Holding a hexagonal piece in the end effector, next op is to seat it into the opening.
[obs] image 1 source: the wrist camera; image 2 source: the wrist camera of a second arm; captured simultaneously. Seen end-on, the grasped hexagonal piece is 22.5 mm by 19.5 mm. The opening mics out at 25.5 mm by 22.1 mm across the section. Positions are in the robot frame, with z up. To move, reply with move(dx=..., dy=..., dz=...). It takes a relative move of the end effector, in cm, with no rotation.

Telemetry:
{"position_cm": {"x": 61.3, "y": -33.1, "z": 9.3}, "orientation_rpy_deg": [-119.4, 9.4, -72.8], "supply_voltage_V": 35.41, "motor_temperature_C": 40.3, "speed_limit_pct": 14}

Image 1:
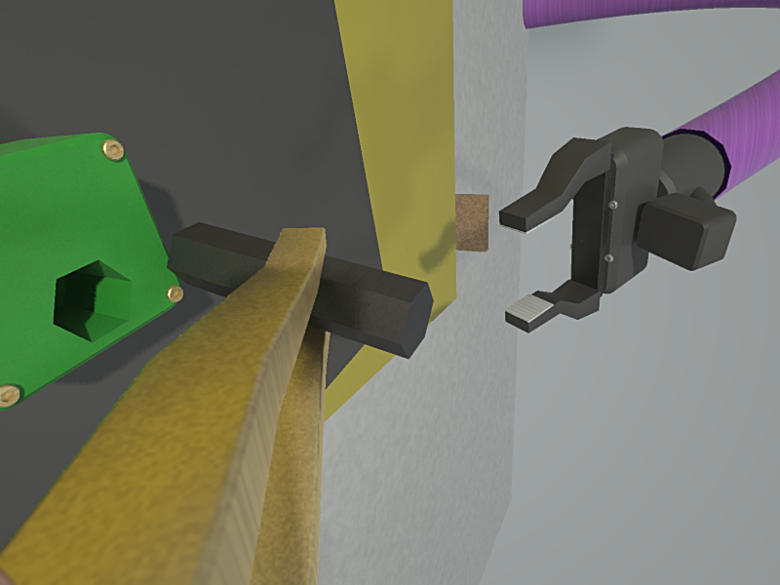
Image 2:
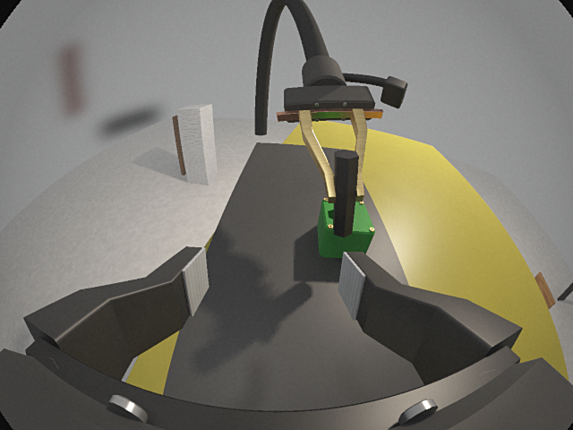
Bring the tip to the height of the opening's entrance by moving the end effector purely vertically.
move(dx=0.0, dy=0.0, dz=-0.5)
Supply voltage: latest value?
35.41 V
